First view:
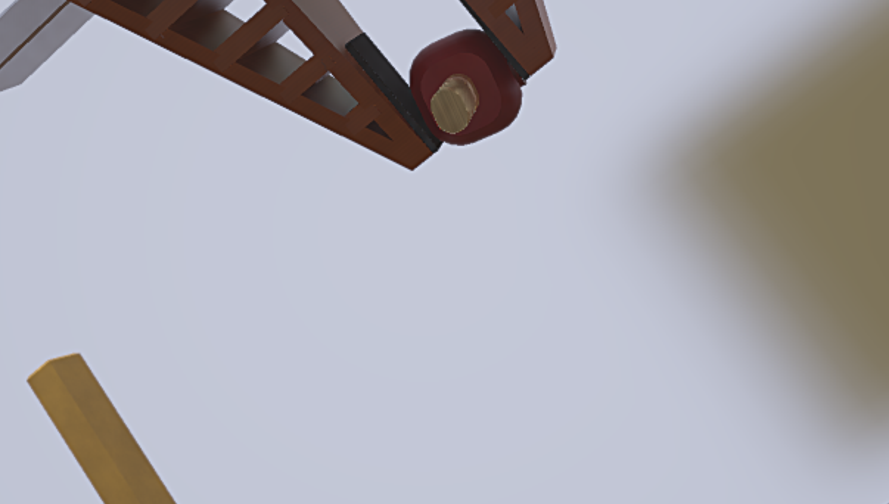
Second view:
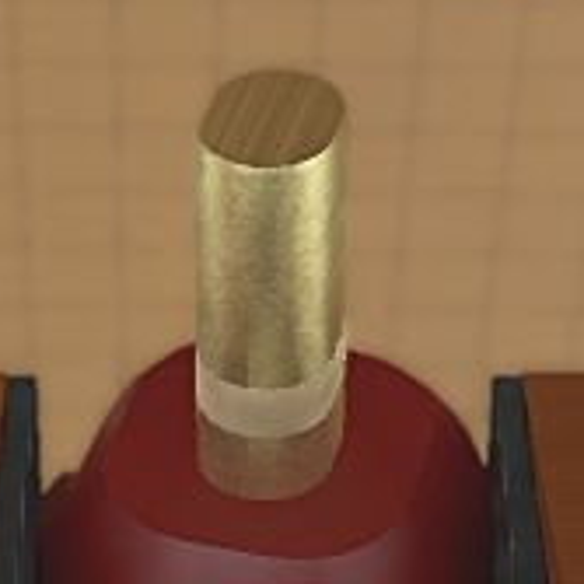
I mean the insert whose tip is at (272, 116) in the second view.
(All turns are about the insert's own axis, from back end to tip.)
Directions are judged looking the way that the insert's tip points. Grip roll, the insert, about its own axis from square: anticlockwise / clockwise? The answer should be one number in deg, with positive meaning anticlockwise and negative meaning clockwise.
15
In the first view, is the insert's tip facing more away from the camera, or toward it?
Toward
